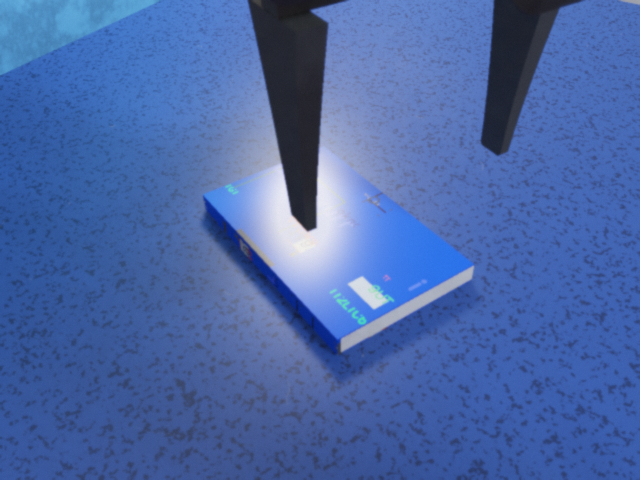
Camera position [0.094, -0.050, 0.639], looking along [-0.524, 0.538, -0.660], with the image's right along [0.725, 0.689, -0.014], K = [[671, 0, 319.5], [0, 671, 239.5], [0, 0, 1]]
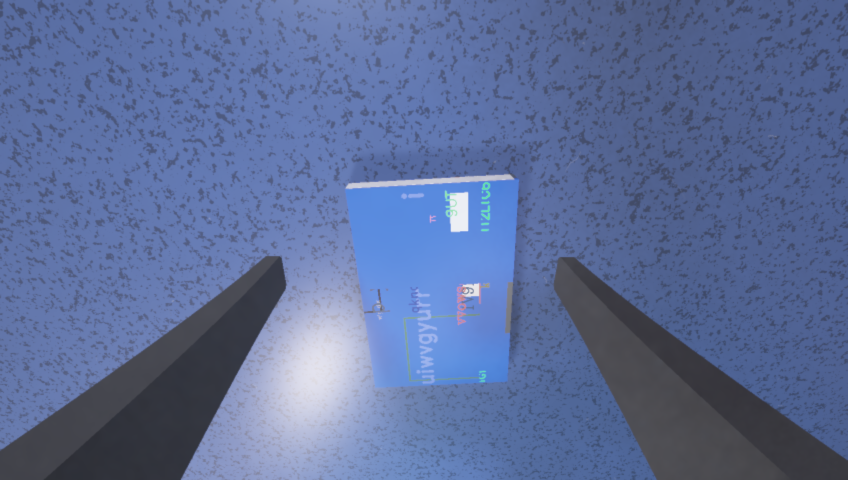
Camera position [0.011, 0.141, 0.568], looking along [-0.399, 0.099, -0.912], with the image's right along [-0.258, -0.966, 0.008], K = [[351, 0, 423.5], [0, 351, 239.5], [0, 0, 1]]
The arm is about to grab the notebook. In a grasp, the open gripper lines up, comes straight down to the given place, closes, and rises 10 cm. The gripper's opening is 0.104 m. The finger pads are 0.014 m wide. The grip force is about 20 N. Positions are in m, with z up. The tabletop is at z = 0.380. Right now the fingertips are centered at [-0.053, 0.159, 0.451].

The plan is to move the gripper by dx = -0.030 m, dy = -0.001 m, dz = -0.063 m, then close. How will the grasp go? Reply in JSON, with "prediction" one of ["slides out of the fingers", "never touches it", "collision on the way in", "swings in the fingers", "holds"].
{"prediction": "holds"}

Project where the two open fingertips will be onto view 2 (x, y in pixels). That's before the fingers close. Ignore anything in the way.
[345, 261] and [524, 261]

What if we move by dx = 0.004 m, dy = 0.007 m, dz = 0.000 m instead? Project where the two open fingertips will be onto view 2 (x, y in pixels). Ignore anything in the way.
[262, 266] and [535, 267]

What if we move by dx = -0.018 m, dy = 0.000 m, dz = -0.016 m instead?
[313, 287] and [547, 288]

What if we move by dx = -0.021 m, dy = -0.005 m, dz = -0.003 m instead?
[319, 307] and [570, 308]

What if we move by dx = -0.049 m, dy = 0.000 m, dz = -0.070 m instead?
[357, 282] and [525, 283]
